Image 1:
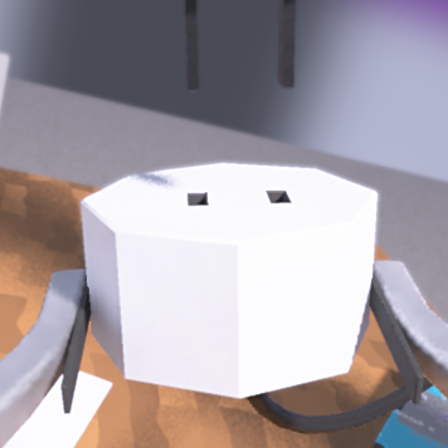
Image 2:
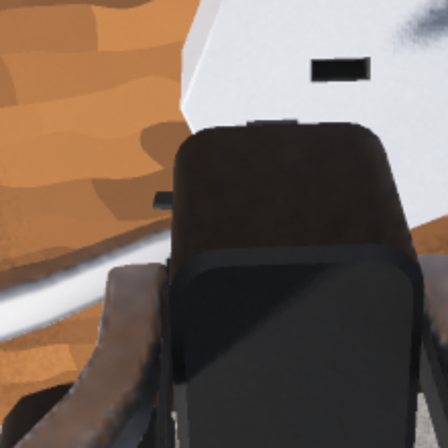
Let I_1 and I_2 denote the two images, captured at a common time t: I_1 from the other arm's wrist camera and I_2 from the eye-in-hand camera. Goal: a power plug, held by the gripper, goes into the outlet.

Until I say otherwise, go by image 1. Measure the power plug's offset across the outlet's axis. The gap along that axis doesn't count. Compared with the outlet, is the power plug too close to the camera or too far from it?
Too close
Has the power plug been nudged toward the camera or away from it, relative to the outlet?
Toward it
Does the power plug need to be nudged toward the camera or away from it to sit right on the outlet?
Away from it
